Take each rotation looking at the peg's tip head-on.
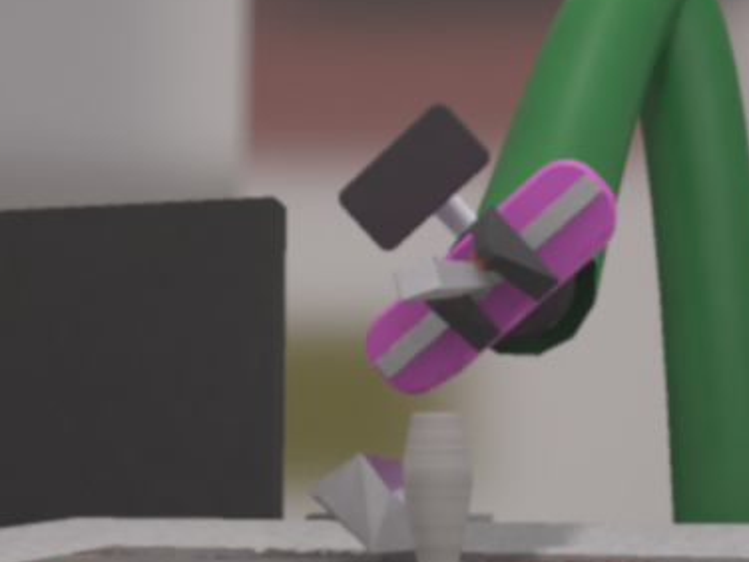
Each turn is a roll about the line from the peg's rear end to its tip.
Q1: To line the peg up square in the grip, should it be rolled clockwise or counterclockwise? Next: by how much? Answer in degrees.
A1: 23° counterclockwise

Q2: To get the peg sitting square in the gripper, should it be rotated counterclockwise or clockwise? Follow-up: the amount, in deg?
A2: 23° counterclockwise

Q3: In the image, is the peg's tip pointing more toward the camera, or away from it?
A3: Toward
